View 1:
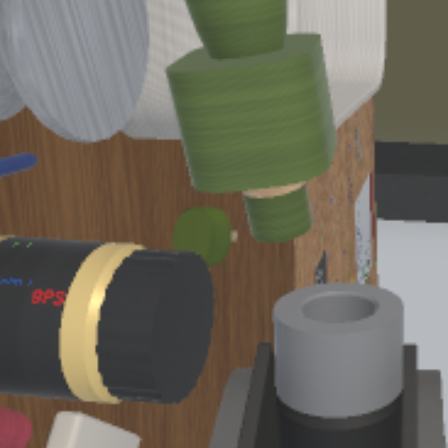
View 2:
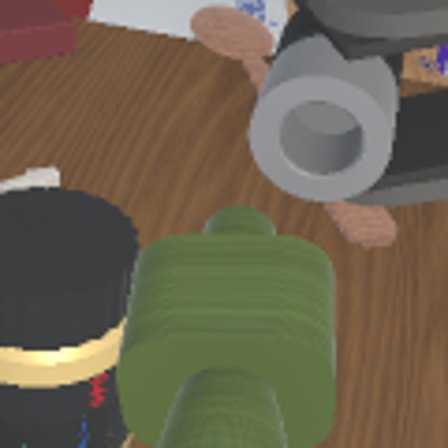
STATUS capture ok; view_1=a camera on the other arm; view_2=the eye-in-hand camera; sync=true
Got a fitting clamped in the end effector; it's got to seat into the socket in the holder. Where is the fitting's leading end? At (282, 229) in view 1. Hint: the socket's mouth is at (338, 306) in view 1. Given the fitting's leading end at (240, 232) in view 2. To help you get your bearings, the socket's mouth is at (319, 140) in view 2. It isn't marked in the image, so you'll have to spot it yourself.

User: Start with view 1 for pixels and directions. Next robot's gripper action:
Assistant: Tilt the fitting's back end 8.0° to the right and 6.1° further from the camera, pivoting on its tip. Move the fitting 8.3 mm to the right and 10.7 mm nearer to the camera. Then slide it straight in.
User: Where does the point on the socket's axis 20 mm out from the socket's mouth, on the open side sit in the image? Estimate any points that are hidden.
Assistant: (337, 174)
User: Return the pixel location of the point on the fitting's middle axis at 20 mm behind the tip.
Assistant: (258, 107)
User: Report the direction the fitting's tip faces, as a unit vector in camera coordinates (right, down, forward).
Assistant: [0.11, 0.93, 0.36]
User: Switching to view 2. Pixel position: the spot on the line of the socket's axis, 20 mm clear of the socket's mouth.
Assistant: (299, 224)
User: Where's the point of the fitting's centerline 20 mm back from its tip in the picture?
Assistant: (231, 344)
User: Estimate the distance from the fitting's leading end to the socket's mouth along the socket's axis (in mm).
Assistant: 8.8
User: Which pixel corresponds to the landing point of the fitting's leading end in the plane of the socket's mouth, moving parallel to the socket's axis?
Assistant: (251, 196)
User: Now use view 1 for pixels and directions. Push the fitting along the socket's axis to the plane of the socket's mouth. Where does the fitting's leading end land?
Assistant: (284, 282)
